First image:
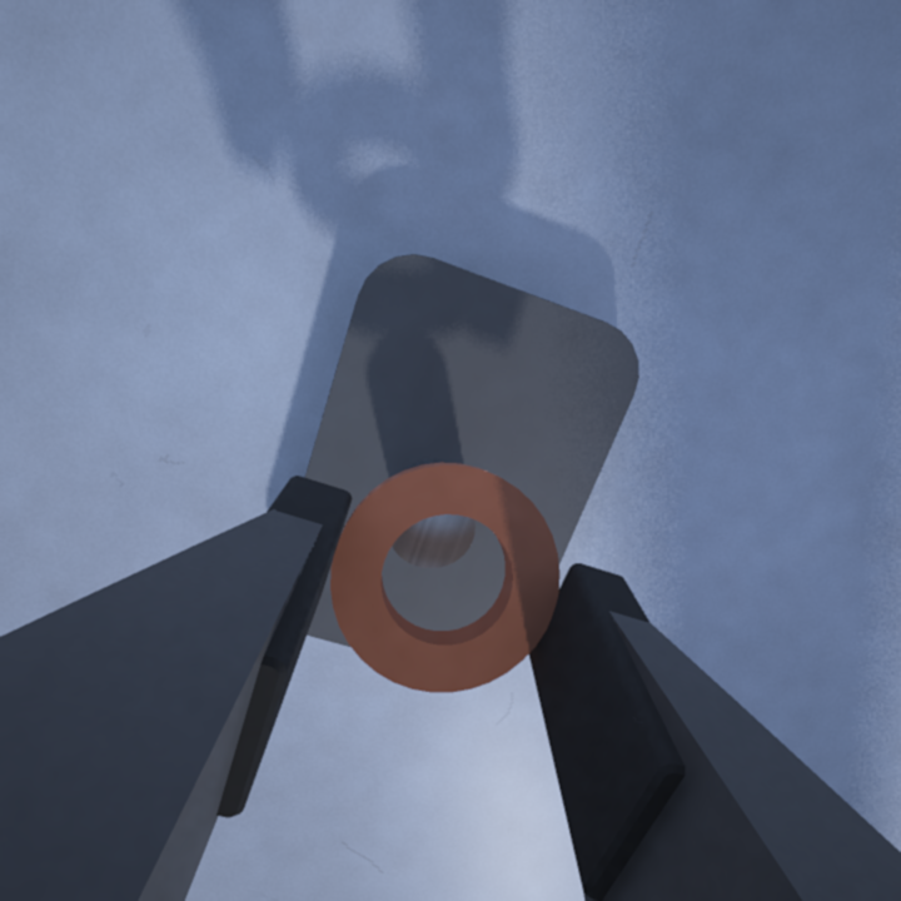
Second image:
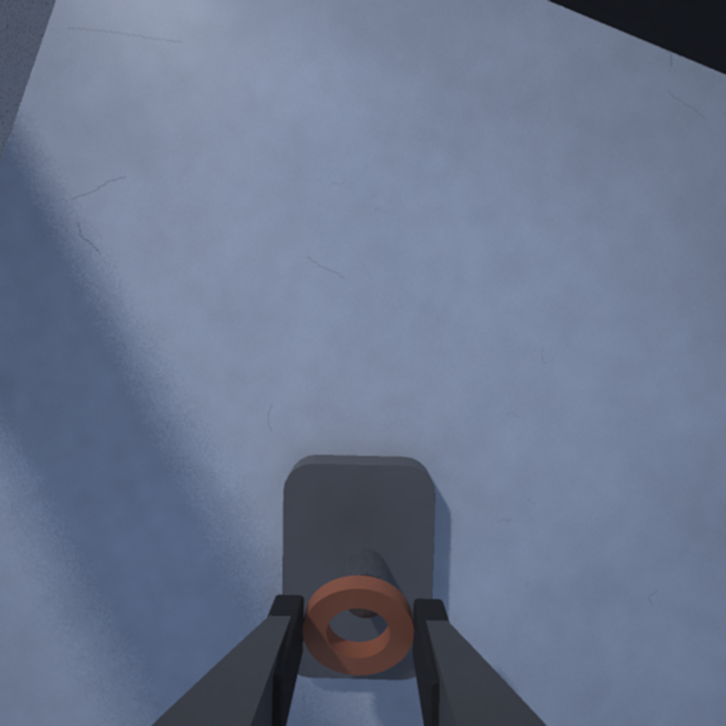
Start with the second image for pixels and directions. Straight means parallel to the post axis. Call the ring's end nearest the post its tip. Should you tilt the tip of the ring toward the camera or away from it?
away
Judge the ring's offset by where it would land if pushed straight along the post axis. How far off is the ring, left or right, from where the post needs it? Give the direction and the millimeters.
2 mm left
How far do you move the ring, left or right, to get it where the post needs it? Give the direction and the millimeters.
2 mm right
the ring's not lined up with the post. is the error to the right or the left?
to the left
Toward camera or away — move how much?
1 mm away from the camera.
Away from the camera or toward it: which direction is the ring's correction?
Away from the camera.
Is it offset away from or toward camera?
Toward
